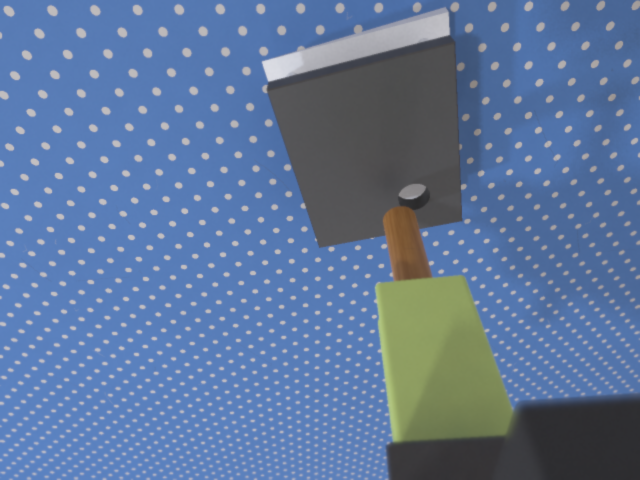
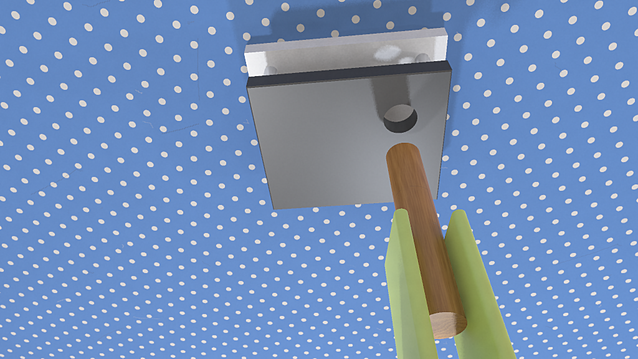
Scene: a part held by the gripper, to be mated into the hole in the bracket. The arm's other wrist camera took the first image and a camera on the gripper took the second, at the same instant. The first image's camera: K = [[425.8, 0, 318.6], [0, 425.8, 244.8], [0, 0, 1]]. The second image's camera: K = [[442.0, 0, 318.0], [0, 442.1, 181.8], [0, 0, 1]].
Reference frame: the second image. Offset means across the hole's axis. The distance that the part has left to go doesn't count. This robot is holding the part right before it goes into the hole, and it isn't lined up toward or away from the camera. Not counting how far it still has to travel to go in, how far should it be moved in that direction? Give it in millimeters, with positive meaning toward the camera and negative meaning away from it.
+6 mm

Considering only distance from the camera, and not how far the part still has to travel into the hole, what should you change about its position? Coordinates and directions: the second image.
Move it closer to the camera

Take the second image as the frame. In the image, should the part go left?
No

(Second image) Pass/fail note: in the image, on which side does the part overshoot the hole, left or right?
Left
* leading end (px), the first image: (399, 219)
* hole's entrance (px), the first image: (414, 197)
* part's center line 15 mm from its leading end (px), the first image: (406, 249)
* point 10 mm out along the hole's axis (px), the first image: (418, 214)
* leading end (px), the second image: (402, 156)
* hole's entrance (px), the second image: (400, 119)
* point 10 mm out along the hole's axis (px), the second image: (404, 136)
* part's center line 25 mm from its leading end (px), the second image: (415, 210)
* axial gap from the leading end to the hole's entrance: 11 mm
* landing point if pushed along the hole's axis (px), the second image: (398, 135)
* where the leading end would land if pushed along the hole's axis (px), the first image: (394, 199)

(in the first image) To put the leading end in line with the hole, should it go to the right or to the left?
right

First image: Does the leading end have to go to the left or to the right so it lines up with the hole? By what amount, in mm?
right, 7 mm
